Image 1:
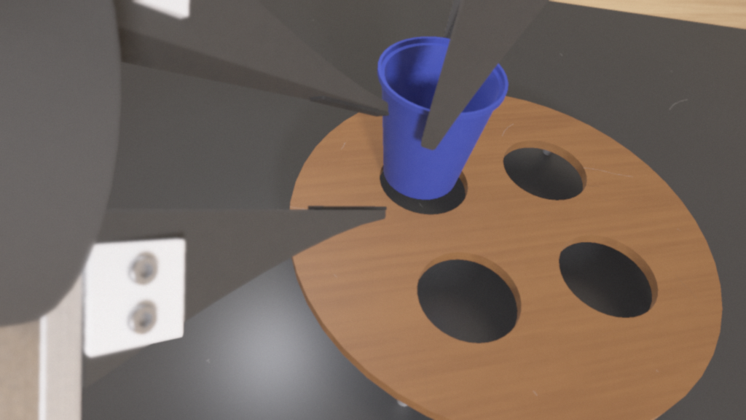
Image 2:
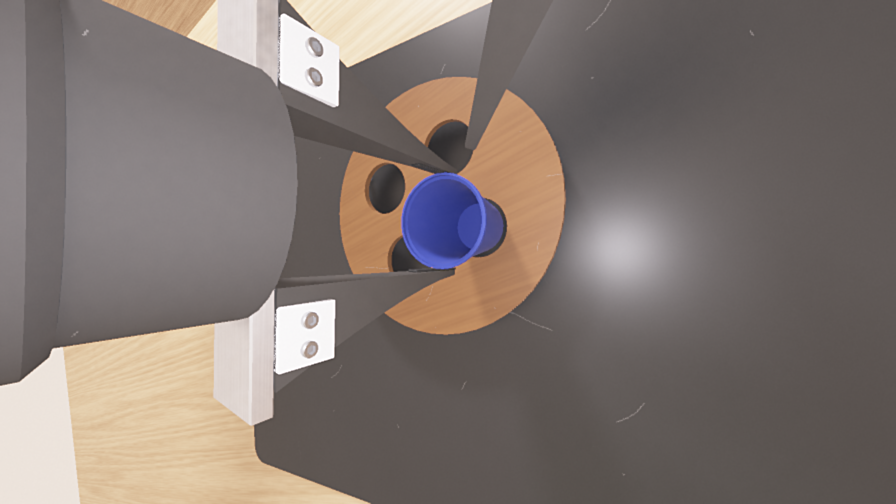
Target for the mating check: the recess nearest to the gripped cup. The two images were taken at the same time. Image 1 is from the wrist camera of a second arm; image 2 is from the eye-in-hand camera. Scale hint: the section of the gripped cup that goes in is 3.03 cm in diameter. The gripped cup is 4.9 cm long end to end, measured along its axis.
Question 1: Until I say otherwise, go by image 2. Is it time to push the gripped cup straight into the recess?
Yes. It's lined up and straight, so slide it straight in.

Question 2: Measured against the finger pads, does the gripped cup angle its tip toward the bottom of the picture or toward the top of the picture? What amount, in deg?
0.2 degrees up
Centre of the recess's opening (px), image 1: (423,180)
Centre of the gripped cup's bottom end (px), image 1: (419,172)
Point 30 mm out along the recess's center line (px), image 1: (437,125)
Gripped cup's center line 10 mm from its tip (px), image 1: (423,154)
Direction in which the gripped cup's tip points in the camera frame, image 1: [-0.10, 0.66, 0.75]
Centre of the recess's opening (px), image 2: (478,227)
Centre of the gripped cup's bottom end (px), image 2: (479,227)
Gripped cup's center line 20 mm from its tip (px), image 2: (465,224)
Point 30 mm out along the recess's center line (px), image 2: (456,224)
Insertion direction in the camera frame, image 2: [0.47, -0.01, 0.88]
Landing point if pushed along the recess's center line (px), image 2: (481,227)
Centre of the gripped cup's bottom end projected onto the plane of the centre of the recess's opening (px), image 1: (418,179)
